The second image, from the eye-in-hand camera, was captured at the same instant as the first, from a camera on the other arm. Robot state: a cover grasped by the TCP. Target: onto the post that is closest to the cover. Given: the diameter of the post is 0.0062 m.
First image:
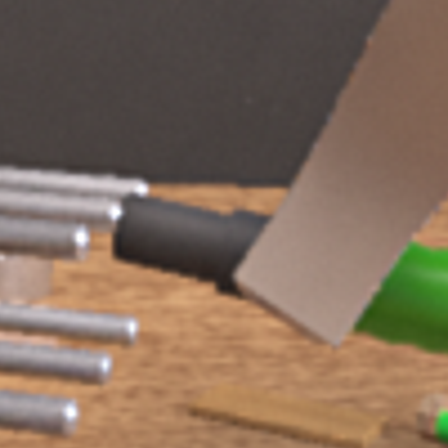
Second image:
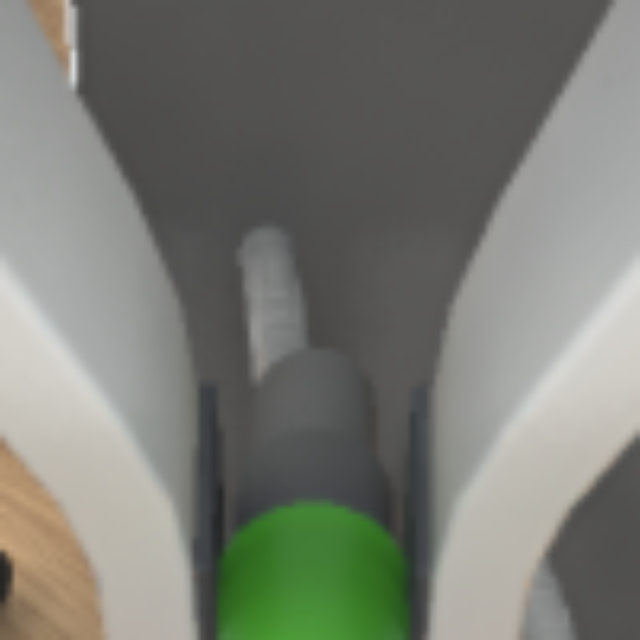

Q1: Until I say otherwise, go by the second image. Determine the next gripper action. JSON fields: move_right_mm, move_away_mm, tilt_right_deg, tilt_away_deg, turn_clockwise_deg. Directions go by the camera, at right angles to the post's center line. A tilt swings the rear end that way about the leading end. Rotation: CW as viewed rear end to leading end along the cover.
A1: {"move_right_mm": -2.4, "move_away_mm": 2.7, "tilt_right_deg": 5, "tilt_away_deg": -6, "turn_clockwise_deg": 0}
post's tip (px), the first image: (86, 243)
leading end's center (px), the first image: (121, 225)
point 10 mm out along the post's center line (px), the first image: (149, 250)
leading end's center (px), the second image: (314, 406)
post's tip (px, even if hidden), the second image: (290, 419)
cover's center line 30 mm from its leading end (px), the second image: (312, 586)
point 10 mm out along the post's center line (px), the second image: (296, 460)
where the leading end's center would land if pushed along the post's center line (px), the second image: (311, 386)
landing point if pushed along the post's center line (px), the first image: (90, 222)
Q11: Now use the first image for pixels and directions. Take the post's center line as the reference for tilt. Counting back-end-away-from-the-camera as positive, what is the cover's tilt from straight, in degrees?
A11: -2 degrees
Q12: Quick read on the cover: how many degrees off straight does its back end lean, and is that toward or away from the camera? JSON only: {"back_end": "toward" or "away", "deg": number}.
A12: {"back_end": "toward", "deg": 2}
